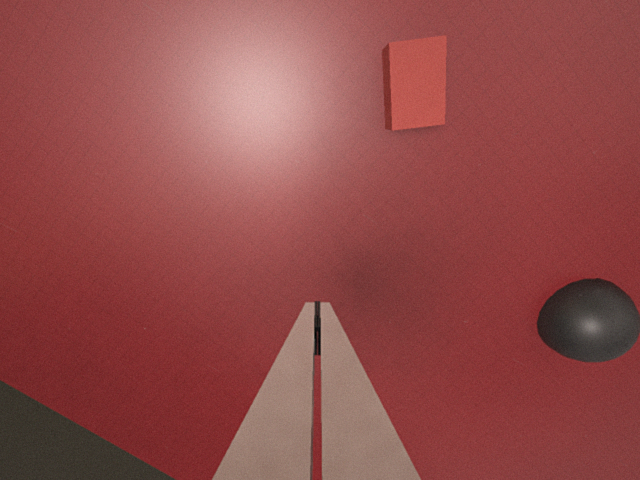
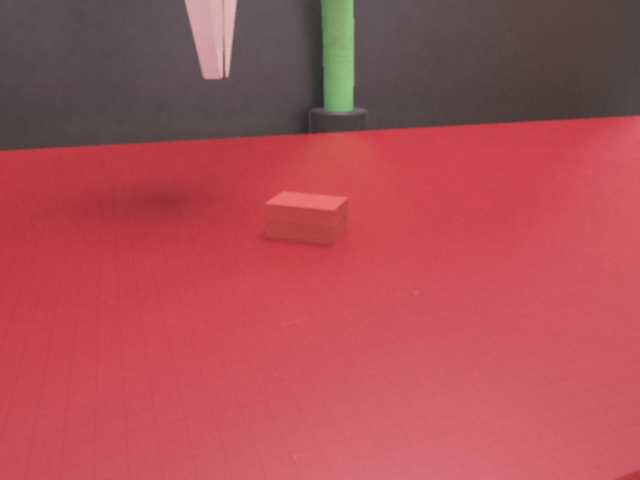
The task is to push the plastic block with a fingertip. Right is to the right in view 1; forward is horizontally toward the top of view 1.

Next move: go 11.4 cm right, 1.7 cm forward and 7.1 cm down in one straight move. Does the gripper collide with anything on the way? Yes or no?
No
